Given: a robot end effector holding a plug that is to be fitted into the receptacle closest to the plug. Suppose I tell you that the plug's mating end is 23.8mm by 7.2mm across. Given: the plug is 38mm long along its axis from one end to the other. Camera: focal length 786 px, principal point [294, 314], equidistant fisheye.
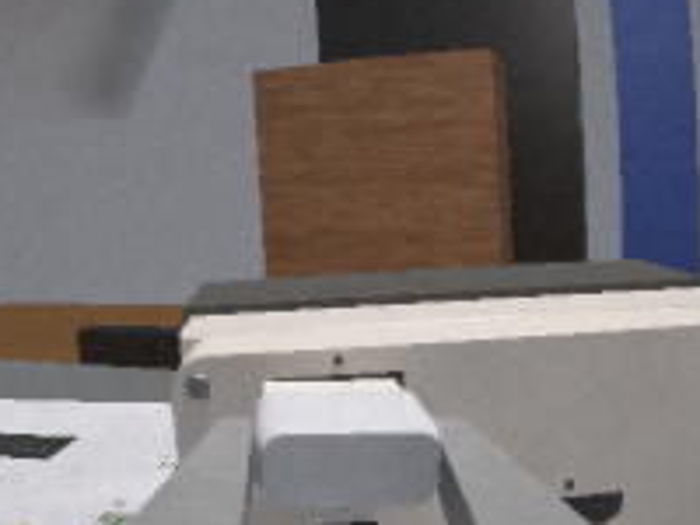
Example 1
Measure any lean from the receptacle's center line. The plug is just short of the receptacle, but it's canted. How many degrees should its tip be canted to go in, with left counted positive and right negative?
-3°

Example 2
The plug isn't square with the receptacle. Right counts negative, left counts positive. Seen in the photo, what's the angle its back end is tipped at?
-3°

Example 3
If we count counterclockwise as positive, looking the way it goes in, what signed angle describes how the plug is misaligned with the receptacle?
-3°

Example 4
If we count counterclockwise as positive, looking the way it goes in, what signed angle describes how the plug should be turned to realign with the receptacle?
3°

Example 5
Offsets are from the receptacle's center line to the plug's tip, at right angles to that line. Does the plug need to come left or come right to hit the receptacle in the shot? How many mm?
Right, 2.0 mm

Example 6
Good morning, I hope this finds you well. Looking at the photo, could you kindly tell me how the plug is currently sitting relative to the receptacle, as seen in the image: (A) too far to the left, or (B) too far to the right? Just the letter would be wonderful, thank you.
A
